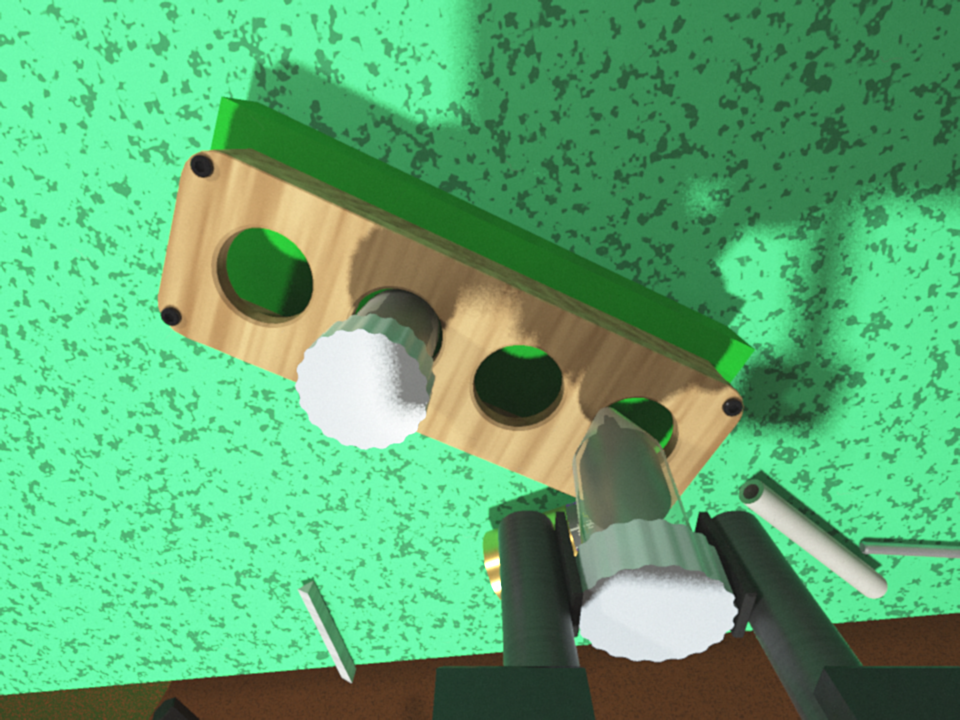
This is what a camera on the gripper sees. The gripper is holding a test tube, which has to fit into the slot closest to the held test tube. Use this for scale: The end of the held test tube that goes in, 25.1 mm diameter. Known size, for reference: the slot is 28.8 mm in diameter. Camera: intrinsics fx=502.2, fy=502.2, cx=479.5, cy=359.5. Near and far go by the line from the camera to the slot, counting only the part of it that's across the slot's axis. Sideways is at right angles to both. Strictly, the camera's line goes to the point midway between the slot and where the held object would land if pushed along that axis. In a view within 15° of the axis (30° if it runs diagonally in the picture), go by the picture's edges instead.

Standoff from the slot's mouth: 0.5 mm

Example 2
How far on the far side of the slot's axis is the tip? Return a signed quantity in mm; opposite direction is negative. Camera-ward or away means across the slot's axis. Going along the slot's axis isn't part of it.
-11.8

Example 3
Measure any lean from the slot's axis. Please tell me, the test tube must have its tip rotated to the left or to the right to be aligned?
To the left.

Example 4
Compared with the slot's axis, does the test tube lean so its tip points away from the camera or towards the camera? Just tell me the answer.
Towards
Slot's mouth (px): (633, 438)
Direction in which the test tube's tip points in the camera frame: [0.08, -0.50, 0.86]
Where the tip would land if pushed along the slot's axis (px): (606, 414)
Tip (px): (606, 415)
